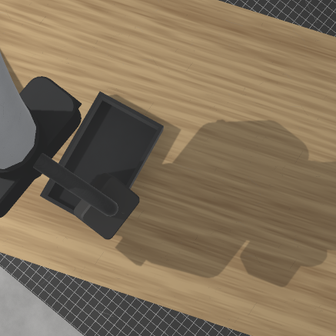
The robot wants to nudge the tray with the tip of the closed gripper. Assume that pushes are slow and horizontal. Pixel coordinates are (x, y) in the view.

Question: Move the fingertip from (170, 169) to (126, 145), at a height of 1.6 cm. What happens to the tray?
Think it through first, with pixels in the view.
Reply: In the view, it goes mostly left.
The center of mass is at (103, 162).
The push's line passes above the center of mass.
Pushing left, above the center of mass, turns it counterclockwise.
Answer: It slides, and turns counterclockwise by about 15° (seen from above).
